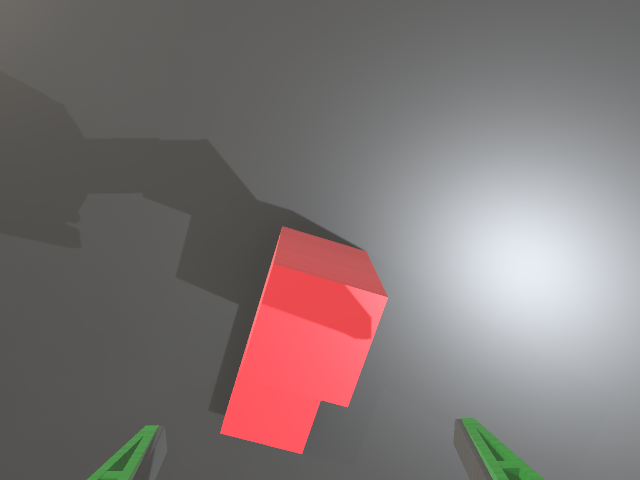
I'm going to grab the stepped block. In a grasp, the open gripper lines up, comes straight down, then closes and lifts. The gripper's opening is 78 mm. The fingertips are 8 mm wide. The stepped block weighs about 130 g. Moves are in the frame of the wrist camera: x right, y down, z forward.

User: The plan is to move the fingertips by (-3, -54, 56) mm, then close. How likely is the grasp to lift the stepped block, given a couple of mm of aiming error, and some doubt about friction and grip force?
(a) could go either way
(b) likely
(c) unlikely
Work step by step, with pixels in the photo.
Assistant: Open fingertips: (205, 238) and (405, 236)
Their height above the table: 34 mm
Way in: clear.
The fingers overlap it by 27 mm from their tips.
They meet a corner or a slope.
That's too steep for friction to hold.
Answer: c

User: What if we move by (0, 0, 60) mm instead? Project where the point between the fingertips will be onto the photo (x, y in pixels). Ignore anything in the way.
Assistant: (314, 372)

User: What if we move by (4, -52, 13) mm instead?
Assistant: (326, 243)

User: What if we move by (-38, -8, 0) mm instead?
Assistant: (169, 407)

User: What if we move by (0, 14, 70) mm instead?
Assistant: (314, 399)

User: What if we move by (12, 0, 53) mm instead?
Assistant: (344, 377)

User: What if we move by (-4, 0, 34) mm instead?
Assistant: (300, 393)

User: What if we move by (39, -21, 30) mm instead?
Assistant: (430, 334)
